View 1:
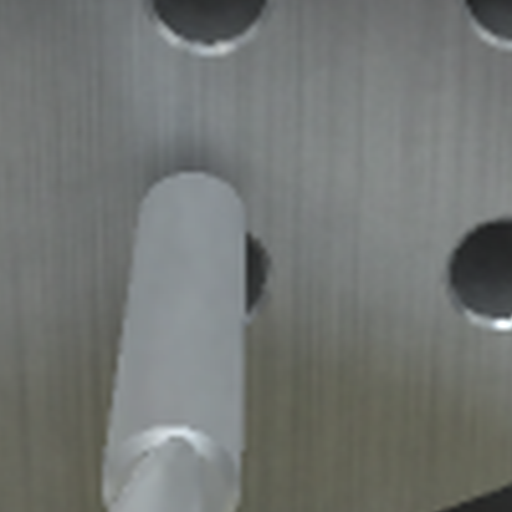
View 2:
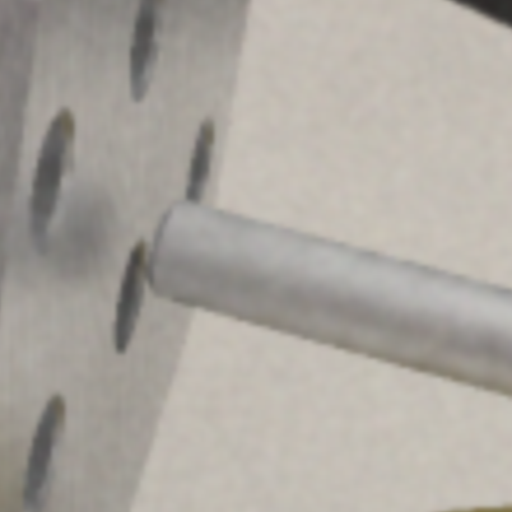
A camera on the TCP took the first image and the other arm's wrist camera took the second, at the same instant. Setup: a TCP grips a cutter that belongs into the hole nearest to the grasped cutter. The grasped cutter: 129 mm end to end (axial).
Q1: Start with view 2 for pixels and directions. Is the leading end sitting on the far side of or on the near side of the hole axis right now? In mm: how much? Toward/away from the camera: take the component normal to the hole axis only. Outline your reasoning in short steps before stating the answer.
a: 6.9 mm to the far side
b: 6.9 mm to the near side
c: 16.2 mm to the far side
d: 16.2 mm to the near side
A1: View 2: leading end at (160, 245), hole at (131, 296)
View 1: leading end at (192, 217), hole at (211, 279)
Let g be the gap along the axis, d the offset away from view 2's camera, and s the offset downward in view 2
s ≈ -6.6 mm
In view 2 it looks 2.3 mm out along the axis: 0.98 g + 0.2 d = 2.3
In view 1 it looks -1.3 mm across the axis (right is positive): 0.78 d - 0.62 s = -1.3
Solving: g = 3.8 mm, d = -6.9 mm
Final answer: b
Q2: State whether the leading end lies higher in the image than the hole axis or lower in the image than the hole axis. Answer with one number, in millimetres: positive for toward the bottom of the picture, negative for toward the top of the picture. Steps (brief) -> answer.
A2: Leading end at (160, 245), hole at (131, 296)
Gap along the axis ≈ 3.8 mm
Pushed straight in, it lands at (130, 239)
Its miss has a component of 55.2 px toward the top of the picture
Scale that way ≈ 8.35 px/mm
Offset = 55.2 / 8.35 = 6.6 mm
Final answer: -6.6
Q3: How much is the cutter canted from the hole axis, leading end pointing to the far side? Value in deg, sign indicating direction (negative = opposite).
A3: +2
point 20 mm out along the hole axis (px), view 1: (219, 354)
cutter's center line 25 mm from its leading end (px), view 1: (184, 318)
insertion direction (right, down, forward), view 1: [-0.08, -0.42, 0.90]
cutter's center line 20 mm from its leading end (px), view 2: (322, 290)
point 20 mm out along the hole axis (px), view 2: (290, 328)
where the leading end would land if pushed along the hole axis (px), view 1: (191, 205)
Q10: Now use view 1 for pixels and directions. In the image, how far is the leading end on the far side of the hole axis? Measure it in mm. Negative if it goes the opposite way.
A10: -9.4
